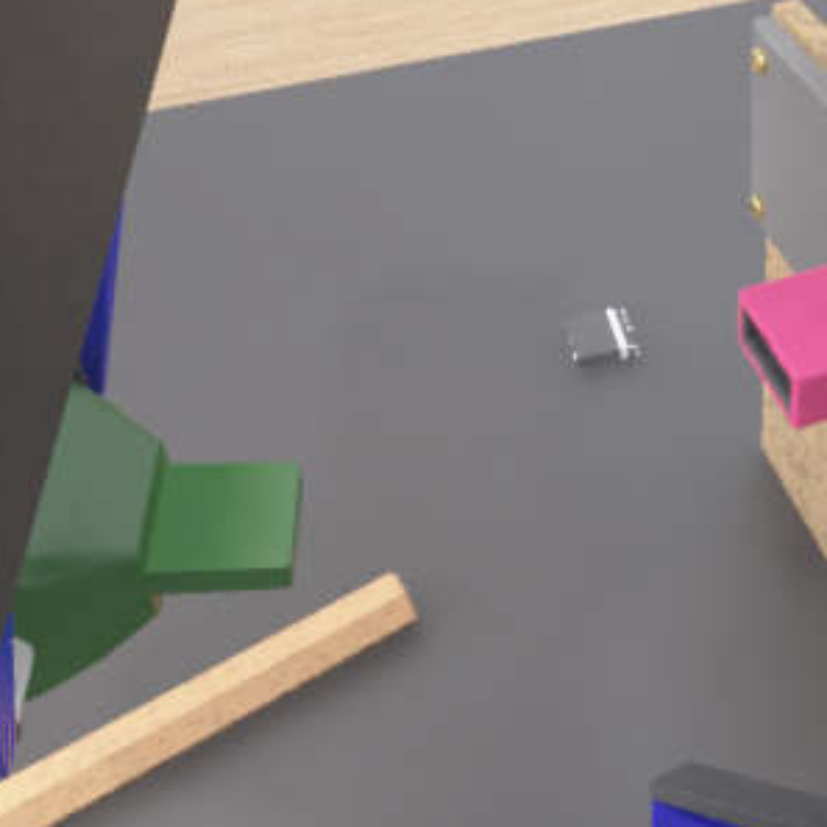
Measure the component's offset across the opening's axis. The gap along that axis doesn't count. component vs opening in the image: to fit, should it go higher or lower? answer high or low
high
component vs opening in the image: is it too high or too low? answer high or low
low
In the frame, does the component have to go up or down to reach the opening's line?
It has to go up in the frame.
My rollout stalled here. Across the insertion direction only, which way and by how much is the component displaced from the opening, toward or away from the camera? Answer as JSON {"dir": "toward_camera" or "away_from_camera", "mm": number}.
{"dir": "away_from_camera", "mm": 3.9}
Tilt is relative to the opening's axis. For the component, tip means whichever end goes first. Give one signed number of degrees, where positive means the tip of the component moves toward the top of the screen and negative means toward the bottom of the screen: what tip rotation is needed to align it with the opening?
16
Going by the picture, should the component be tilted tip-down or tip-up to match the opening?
tip-up
